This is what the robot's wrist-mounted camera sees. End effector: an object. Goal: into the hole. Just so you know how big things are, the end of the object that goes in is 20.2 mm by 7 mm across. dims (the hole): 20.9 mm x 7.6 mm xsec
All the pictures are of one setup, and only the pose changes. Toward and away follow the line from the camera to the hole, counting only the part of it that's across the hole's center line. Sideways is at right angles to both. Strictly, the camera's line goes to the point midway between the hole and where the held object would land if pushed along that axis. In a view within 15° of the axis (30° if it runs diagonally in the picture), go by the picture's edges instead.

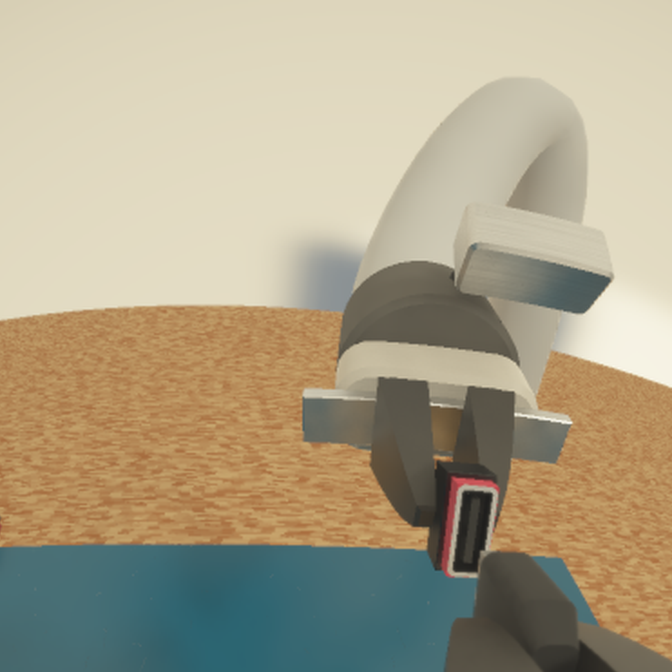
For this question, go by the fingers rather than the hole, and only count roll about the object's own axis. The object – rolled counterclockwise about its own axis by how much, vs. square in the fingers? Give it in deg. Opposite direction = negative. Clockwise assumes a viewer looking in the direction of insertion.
0

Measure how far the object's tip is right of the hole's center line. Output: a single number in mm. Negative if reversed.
-2

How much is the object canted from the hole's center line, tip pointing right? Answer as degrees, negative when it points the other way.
0

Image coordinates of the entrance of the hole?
(472, 532)

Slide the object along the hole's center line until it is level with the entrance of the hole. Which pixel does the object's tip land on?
(462, 550)

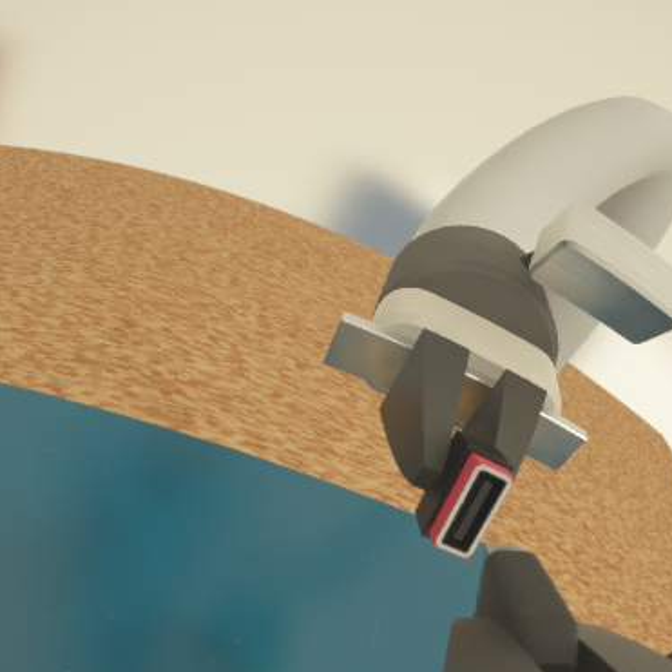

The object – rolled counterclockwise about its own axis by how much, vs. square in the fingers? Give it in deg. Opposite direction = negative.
0

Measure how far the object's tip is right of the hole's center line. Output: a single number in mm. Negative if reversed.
-3

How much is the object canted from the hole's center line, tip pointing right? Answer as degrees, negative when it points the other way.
1

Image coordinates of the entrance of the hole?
(473, 512)

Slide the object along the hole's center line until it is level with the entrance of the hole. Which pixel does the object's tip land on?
(466, 529)

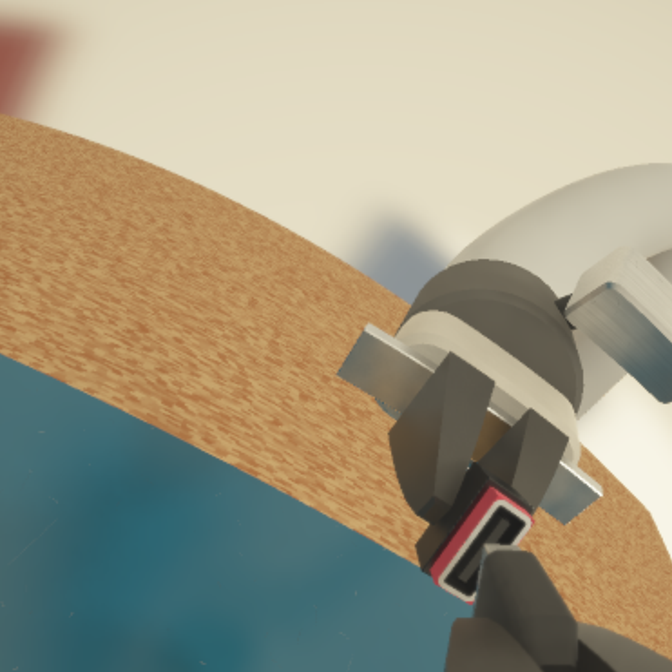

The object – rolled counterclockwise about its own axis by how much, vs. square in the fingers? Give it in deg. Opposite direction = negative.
0

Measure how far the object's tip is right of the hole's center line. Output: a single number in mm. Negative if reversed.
-2

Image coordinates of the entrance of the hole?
(484, 552)

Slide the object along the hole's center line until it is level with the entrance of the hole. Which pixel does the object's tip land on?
(479, 565)

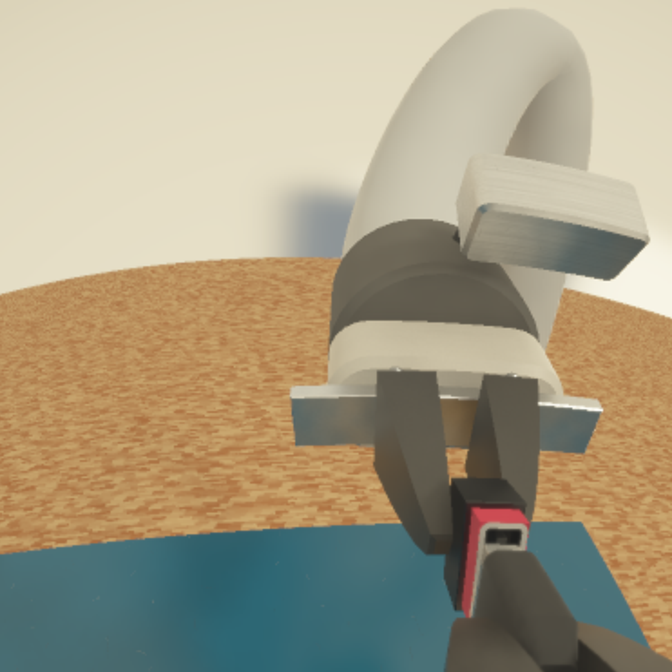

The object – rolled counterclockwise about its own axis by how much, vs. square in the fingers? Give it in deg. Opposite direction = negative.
0

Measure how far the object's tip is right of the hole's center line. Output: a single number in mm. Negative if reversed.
-2

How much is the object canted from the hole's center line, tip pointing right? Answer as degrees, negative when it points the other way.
1

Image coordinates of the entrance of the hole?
(498, 575)

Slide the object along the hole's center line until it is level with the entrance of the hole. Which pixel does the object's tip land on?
(485, 575)

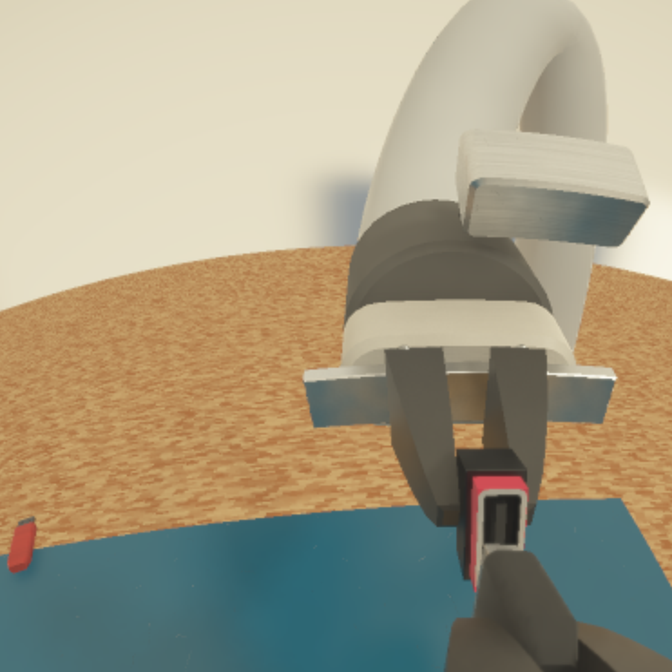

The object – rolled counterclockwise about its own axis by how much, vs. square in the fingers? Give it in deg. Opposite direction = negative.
0

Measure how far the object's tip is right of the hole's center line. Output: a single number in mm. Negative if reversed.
-5

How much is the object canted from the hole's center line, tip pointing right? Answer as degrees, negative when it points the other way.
-4

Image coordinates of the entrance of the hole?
(500, 542)

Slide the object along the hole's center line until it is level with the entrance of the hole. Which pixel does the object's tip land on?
(485, 565)

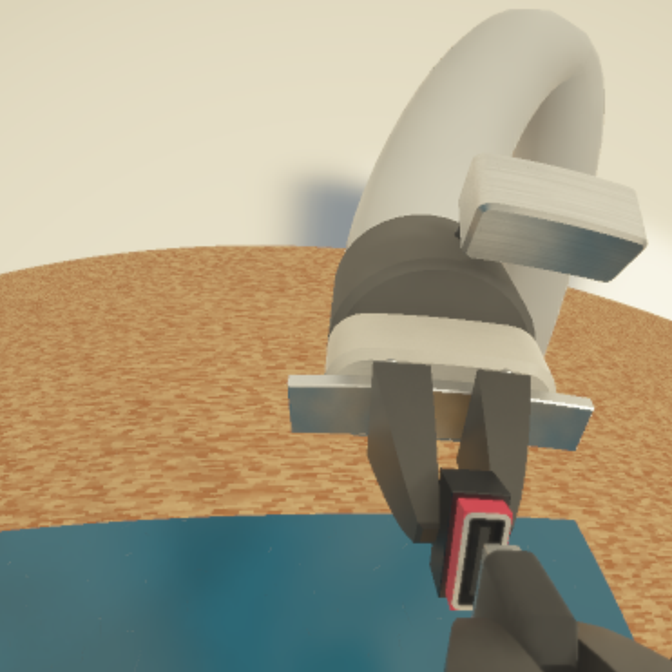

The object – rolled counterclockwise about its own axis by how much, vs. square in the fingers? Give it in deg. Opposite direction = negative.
0

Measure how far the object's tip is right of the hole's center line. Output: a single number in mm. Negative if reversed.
0

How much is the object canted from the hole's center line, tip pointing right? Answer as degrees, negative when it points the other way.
0

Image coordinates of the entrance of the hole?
(480, 564)

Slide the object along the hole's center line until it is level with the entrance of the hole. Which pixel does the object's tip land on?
(480, 564)

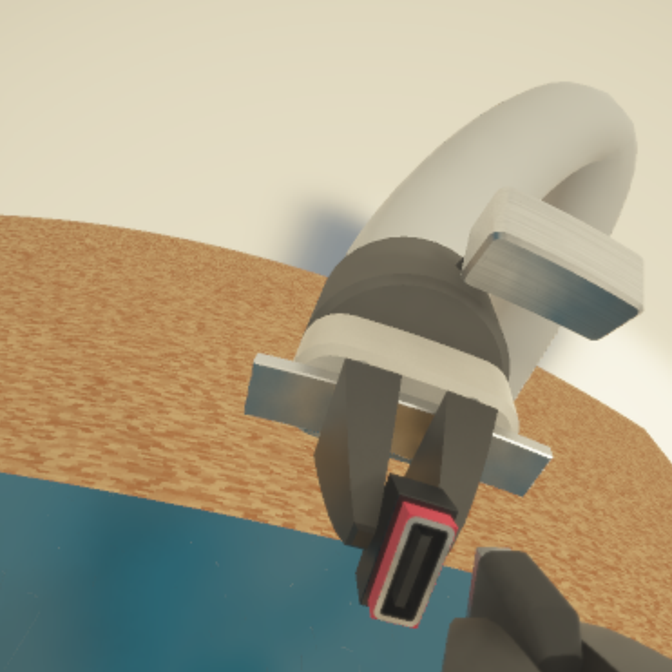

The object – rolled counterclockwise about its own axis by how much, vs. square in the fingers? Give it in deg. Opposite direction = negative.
0

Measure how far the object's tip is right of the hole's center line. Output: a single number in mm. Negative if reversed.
11

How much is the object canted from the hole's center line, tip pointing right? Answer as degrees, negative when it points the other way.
-1

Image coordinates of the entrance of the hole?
(413, 574)

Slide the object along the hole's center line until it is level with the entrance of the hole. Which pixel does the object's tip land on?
(476, 580)
